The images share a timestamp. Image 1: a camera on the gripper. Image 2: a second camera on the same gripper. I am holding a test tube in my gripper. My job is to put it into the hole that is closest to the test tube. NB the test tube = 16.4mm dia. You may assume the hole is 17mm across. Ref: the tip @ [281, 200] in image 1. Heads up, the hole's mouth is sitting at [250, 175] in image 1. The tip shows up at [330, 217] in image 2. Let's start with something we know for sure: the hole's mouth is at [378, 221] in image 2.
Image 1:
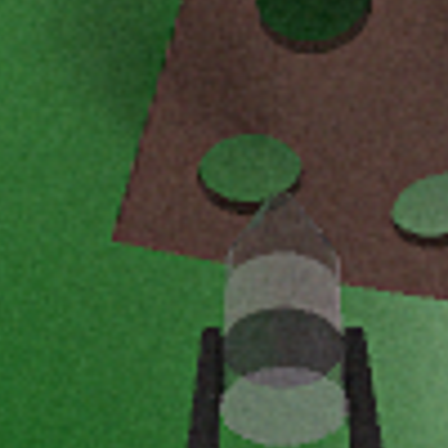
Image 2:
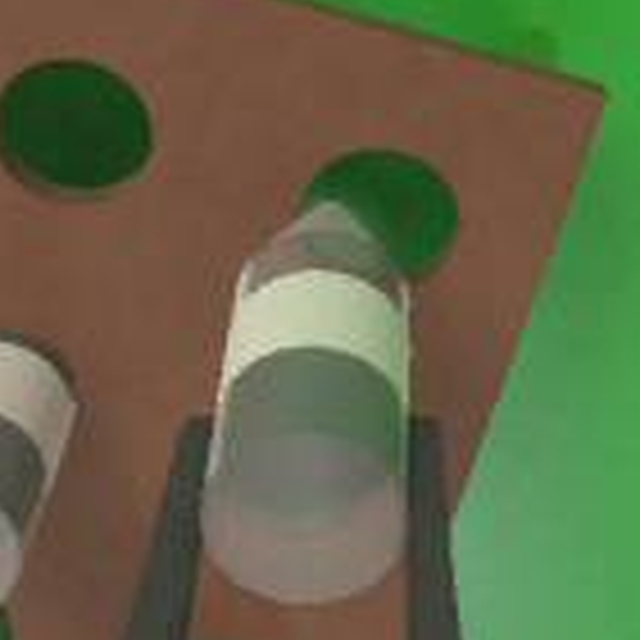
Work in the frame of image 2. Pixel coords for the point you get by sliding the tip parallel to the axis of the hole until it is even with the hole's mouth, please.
[333, 200]
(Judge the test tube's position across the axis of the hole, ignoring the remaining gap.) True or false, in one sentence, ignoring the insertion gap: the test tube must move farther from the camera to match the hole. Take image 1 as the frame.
False, it must not move farther from the camera.
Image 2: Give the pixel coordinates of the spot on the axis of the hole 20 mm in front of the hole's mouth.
[365, 336]
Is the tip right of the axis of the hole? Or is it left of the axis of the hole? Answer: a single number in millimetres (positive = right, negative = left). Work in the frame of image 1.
4.6
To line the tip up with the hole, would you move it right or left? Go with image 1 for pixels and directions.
left
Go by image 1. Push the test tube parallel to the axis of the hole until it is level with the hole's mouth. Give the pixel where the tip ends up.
[280, 186]
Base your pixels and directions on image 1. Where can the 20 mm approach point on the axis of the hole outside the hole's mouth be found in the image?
[254, 262]
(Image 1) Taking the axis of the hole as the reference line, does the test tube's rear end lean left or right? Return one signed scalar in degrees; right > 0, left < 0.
-2
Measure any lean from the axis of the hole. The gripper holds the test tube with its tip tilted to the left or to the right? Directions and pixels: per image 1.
The tip is tilted to the right.
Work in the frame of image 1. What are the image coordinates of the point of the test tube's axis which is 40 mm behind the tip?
[283, 391]
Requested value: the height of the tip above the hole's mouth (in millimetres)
3.4 mm
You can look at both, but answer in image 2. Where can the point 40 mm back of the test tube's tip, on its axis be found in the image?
[305, 493]
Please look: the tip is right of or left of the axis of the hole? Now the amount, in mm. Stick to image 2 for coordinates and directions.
left, 5.0 mm
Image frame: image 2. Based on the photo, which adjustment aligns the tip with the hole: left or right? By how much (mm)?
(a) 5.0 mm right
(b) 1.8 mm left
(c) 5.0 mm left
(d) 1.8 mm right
a
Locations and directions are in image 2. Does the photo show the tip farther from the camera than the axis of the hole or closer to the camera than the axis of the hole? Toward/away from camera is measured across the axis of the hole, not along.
closer
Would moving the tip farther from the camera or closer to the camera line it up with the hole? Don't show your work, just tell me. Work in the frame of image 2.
farther
